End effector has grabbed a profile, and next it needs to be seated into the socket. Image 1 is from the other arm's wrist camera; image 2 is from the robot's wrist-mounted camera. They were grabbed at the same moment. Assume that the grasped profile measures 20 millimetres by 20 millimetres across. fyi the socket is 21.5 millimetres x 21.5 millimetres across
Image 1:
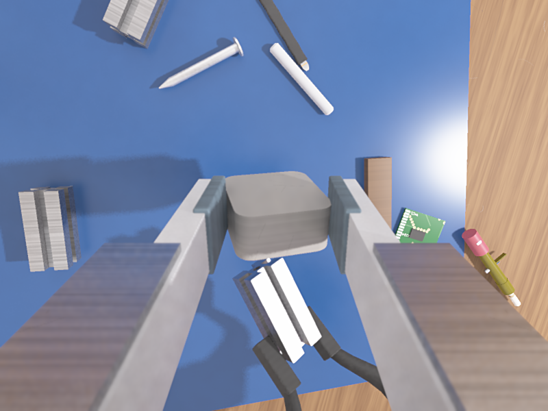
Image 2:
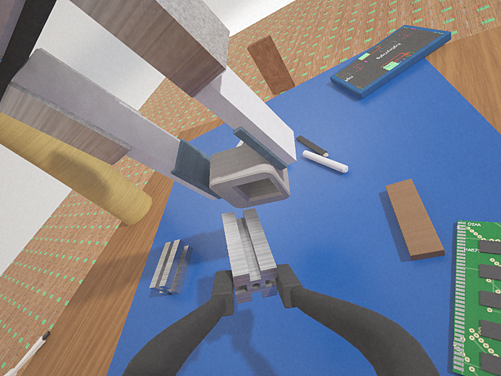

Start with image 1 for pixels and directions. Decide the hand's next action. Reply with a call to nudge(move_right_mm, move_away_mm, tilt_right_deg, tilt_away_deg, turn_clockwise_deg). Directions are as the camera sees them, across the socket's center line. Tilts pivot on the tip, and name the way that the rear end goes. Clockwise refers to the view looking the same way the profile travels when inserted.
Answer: nudge(12.2, 4.2, -27, 18, -24)
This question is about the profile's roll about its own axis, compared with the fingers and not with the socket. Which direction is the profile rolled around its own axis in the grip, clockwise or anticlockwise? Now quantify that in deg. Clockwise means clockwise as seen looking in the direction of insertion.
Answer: anticlockwise, 2°
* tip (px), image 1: (256, 268)
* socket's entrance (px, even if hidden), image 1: (282, 230)
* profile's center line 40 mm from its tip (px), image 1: (291, 335)
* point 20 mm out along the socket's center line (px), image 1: (281, 264)
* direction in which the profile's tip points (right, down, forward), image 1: [-0.43, -0.89, -0.15]
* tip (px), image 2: (239, 223)
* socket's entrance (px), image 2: (258, 190)
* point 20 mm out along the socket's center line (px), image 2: (259, 221)
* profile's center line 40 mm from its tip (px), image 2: (253, 276)
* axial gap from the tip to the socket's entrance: 19.5 mm
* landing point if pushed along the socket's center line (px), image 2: (239, 194)
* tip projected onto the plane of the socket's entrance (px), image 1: (257, 234)
